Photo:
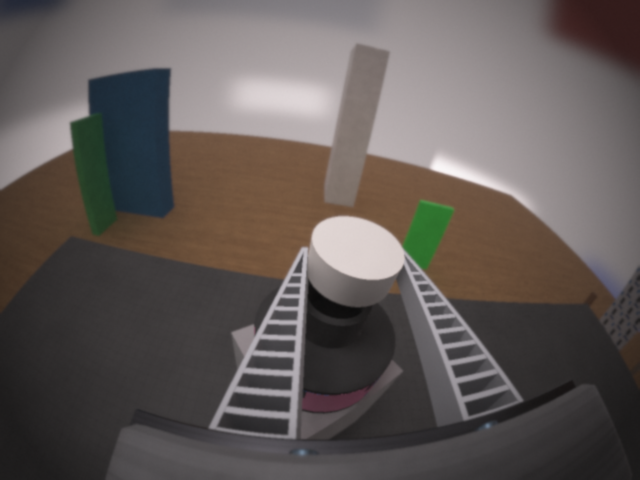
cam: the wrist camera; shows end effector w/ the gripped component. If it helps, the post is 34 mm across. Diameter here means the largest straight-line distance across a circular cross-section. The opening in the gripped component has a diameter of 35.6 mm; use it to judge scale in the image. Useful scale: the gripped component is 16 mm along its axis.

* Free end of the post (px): [337, 295]
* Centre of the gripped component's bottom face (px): [349, 272]
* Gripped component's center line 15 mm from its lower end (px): [358, 246]
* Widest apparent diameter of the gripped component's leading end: 87 px
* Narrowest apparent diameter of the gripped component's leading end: 60 px
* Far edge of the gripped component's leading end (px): [357, 246]
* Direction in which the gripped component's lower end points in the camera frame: [-0.18, 0.77, 0.61]
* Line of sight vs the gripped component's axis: 47°
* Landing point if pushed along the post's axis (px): [343, 290]
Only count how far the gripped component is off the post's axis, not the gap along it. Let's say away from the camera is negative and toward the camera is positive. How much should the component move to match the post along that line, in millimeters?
+4.2 mm
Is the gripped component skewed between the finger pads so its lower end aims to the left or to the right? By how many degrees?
Left, 10°
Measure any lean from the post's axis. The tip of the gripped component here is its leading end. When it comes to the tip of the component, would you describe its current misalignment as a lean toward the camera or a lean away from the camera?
Away
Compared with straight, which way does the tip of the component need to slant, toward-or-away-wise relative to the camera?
Toward the camera
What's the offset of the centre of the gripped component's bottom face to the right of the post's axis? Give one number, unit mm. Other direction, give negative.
2.1
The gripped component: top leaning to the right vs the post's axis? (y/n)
Yes
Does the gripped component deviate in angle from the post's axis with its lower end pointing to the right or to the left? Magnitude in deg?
Left, 2°
